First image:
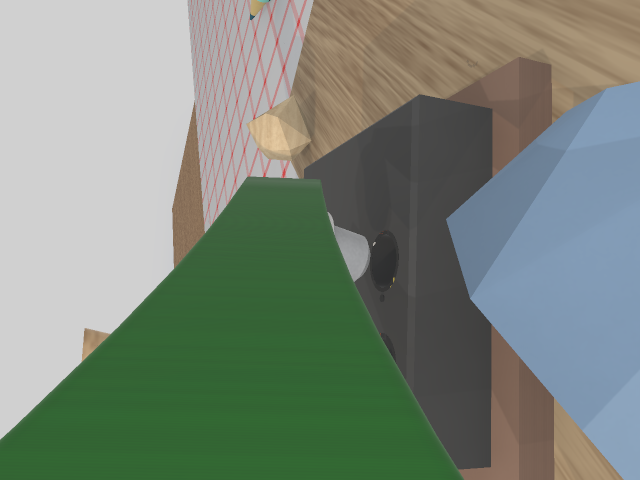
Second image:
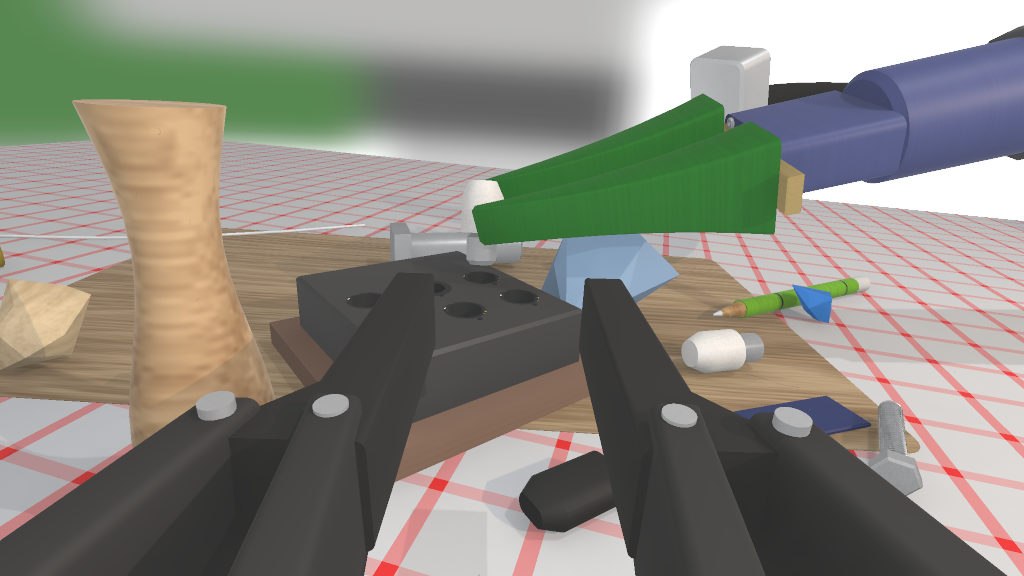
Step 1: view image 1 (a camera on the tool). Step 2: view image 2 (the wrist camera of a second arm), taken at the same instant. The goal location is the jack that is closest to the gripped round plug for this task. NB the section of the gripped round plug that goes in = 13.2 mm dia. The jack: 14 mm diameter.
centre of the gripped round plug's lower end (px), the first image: (359, 261)
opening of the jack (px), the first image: (383, 261)
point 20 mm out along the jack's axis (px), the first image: (312, 255)
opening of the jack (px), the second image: (481, 277)
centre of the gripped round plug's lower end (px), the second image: (481, 264)
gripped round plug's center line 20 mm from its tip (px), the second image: (482, 218)
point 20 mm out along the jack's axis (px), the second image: (483, 234)
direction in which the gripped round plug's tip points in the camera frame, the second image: [-0.03, 0.99, 0.12]
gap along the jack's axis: 0.65 cm
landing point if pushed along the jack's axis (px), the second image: (480, 278)
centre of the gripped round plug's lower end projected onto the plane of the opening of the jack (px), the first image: (382, 263)
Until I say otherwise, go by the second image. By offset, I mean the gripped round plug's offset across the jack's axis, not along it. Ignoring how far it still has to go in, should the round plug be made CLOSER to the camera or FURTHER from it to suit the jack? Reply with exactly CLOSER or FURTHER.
FURTHER
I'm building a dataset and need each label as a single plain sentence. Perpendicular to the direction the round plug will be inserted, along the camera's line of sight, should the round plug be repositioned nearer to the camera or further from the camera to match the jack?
It should be repositioned further from the camera.
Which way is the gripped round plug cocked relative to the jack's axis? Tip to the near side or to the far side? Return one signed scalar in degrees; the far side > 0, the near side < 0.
-14
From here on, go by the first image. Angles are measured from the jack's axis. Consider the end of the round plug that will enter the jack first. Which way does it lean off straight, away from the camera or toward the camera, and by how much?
Away from the camera, 6°
